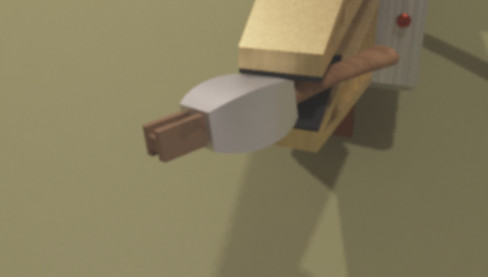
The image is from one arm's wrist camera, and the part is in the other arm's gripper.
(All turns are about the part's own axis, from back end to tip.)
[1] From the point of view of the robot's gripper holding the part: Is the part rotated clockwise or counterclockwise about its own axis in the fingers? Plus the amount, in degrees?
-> 11.4° clockwise
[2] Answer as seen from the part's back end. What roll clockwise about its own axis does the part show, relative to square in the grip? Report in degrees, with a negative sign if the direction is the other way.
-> 11.4
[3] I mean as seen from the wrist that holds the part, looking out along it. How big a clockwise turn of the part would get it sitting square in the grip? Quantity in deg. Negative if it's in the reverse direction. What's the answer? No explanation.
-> -11.4
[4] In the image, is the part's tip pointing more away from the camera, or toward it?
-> Toward
